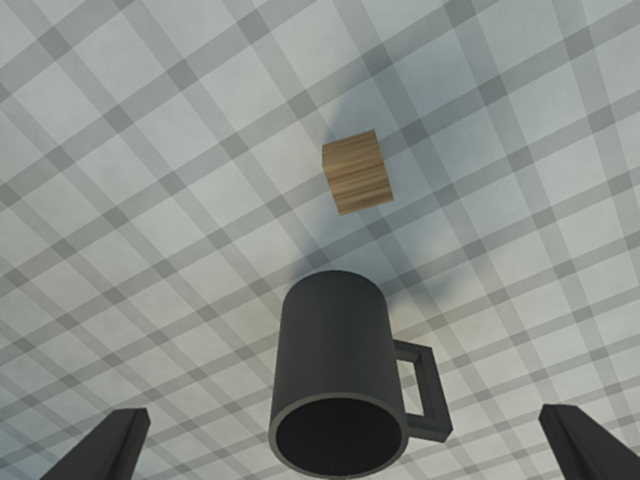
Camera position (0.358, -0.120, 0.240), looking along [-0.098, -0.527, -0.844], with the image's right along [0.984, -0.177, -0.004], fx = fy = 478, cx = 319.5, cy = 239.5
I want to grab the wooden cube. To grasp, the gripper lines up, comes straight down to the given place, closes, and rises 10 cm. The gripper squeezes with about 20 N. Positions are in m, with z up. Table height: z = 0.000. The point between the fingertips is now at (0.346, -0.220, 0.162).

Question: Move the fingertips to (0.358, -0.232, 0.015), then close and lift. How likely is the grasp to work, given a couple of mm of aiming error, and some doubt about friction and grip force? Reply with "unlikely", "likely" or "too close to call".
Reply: likely
